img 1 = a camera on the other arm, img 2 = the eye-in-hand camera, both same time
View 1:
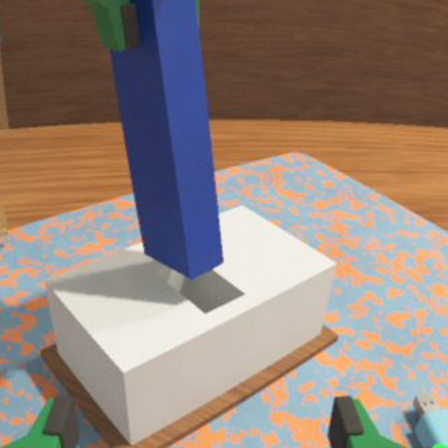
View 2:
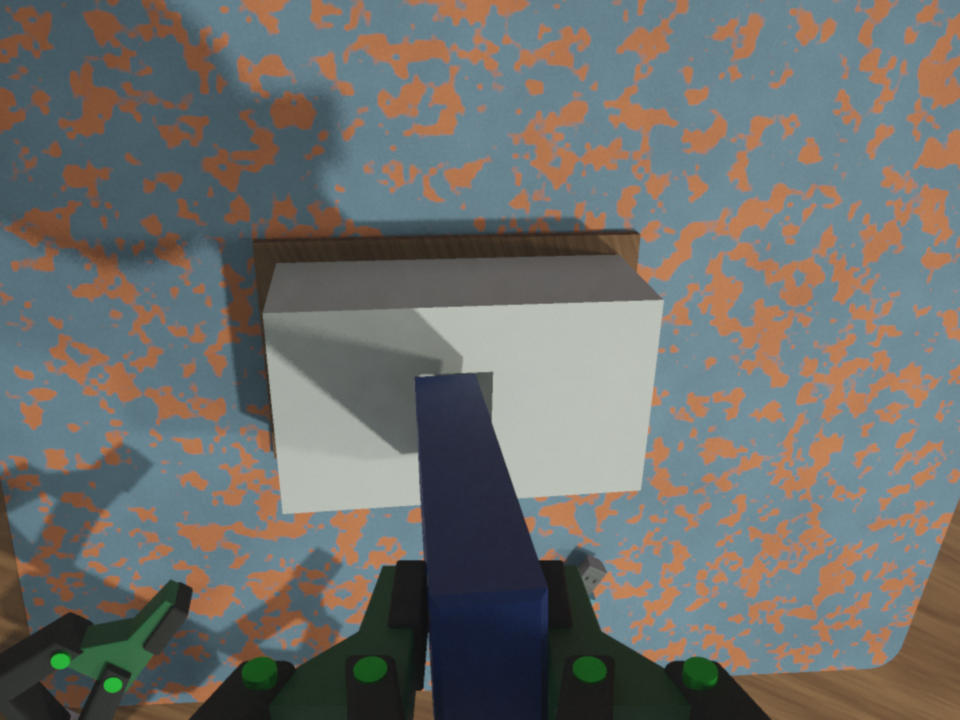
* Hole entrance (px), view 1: (197, 281)
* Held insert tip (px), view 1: (183, 260)
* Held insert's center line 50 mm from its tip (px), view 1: (165, 137)
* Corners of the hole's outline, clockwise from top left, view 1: (151, 269), (191, 253), (246, 294), (205, 314)
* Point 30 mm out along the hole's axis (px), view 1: (200, 216)
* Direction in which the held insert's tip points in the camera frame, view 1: [0.11, 0.87, 0.49]
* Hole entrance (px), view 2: (456, 429)
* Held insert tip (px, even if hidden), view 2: (446, 428)
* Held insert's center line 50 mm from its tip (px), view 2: (460, 507)
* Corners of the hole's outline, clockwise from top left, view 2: (419, 374), (493, 371), (490, 479), (420, 483)
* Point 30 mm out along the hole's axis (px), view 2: (469, 488)
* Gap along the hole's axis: 8.6 mm
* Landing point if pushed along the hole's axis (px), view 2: (443, 413)
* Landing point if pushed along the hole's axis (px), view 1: (182, 278)

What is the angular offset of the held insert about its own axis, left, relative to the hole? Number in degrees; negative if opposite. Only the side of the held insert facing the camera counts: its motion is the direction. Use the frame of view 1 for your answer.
-1

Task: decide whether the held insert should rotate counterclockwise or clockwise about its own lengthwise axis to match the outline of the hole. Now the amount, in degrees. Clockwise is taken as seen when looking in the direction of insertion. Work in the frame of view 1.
Clockwise, 1 degree

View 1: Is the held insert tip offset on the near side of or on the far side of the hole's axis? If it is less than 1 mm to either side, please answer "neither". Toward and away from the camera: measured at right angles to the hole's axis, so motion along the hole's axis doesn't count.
Far side

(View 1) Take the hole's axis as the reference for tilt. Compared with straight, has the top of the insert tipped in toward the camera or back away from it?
It has tipped 6 degrees back away from the camera.

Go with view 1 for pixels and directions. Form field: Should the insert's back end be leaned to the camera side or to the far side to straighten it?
The back end should be leaned 6° to the camera side.

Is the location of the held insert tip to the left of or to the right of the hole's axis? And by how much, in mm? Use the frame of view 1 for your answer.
Left, 6.0 mm

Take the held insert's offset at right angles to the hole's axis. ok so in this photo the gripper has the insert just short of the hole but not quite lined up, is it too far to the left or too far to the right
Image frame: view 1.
too far to the left

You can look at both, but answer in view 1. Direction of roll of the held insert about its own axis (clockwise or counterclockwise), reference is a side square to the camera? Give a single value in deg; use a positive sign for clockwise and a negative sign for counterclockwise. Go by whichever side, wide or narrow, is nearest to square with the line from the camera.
-33

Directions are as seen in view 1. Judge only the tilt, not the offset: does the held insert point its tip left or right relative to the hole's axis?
Right

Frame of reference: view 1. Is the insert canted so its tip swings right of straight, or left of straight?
Right

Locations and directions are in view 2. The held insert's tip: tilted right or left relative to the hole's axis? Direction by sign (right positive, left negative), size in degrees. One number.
1
